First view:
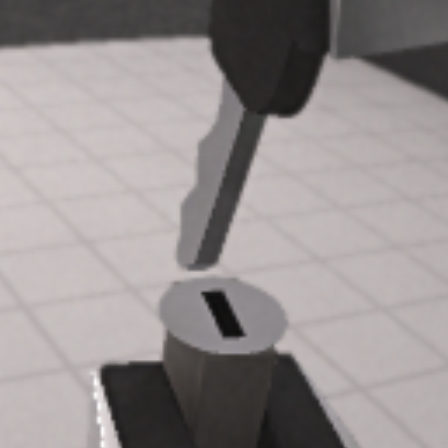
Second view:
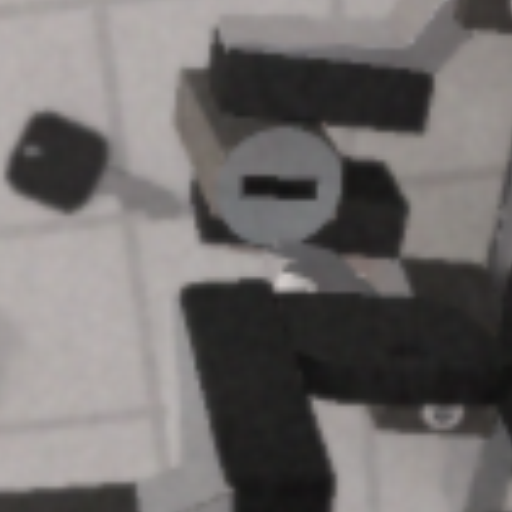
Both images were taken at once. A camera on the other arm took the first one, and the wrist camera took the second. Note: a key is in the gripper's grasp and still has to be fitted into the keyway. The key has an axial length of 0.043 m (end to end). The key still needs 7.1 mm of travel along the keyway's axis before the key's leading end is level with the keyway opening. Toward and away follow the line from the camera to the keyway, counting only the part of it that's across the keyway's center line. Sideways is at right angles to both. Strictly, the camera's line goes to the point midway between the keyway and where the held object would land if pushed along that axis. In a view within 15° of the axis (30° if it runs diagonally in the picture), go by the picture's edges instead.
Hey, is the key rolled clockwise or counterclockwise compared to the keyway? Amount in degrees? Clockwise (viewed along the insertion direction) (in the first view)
2° clockwise
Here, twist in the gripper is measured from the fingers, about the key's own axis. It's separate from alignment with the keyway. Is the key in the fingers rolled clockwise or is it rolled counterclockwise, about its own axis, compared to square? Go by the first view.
clockwise
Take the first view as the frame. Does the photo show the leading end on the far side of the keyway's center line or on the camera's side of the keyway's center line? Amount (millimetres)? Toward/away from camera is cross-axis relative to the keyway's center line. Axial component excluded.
2 mm to the camera's side
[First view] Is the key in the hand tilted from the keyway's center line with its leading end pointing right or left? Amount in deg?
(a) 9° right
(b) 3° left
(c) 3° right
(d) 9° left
d
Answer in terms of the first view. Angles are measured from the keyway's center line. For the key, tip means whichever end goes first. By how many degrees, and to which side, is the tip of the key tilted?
9° to the left
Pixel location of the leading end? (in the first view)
(188, 263)
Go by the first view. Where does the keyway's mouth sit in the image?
(223, 314)
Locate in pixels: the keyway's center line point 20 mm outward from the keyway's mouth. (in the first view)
(247, 155)
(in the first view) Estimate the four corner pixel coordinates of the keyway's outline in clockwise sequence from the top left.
(200, 291), (222, 290), (246, 337), (223, 339)
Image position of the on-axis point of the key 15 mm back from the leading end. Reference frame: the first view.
(227, 141)
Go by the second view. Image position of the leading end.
(286, 252)
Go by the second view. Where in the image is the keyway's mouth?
(279, 187)
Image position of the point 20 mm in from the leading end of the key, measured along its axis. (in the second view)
(339, 306)
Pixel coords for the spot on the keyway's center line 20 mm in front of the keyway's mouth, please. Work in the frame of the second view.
(320, 261)
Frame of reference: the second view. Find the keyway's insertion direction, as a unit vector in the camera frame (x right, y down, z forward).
[-0.15, -0.39, 0.91]
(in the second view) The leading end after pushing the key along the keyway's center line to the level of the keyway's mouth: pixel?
(273, 226)
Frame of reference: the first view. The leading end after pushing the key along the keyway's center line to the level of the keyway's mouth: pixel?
(181, 316)
